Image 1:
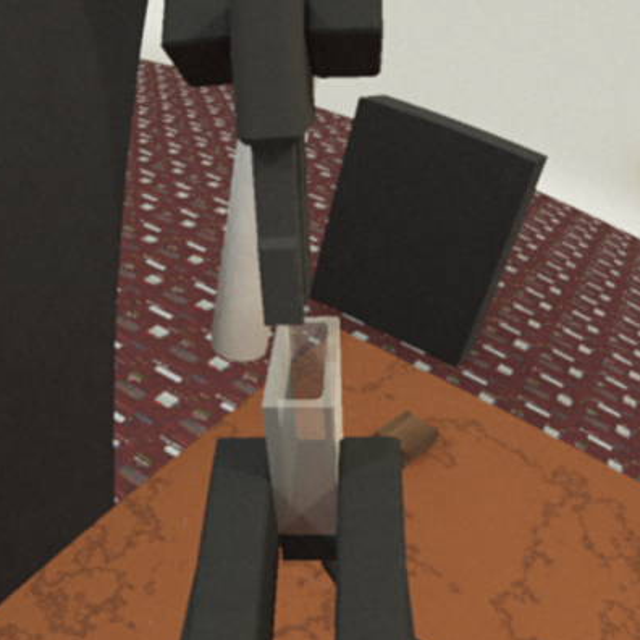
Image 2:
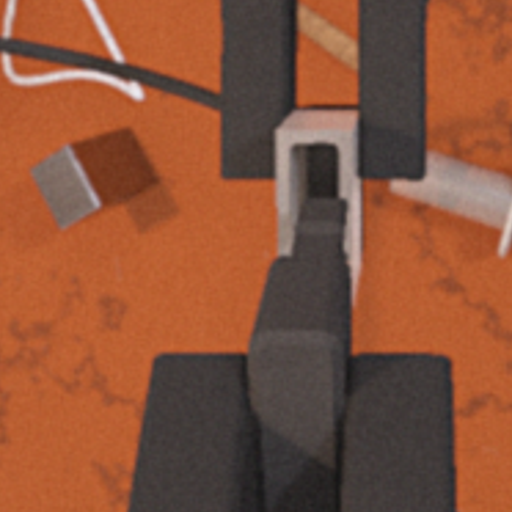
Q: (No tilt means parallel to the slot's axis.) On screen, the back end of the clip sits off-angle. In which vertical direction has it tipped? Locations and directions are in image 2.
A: Down
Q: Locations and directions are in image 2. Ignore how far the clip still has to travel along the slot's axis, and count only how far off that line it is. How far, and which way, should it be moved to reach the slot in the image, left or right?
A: 2 mm left
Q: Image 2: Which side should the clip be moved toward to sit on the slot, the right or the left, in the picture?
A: left
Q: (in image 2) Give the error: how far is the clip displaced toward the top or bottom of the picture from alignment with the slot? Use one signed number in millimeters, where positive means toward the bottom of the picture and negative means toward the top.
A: +4 mm
